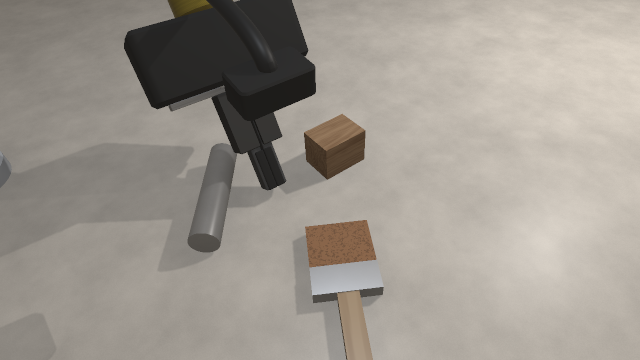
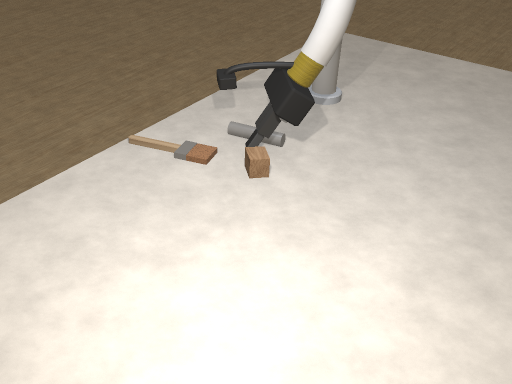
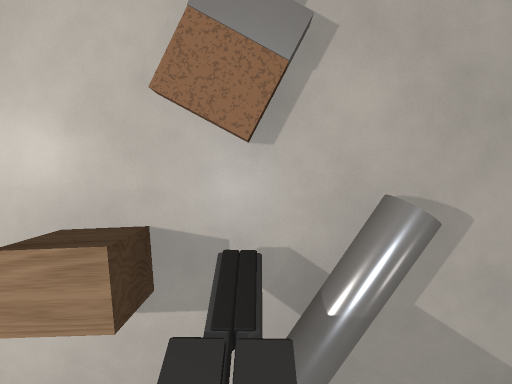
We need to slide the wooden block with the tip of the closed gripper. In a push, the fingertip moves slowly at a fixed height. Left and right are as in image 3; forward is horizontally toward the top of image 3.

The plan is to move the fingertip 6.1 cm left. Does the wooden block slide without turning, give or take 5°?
Yes

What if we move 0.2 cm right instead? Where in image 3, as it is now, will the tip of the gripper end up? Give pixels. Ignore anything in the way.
(243, 261)

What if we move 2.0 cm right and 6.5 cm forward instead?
(278, 141)

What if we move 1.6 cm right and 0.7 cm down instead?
(269, 257)
